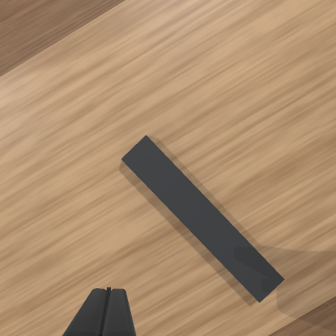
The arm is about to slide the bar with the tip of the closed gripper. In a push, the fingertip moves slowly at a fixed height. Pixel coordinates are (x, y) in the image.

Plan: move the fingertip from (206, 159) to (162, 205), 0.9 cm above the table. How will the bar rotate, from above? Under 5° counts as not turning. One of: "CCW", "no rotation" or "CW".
CCW
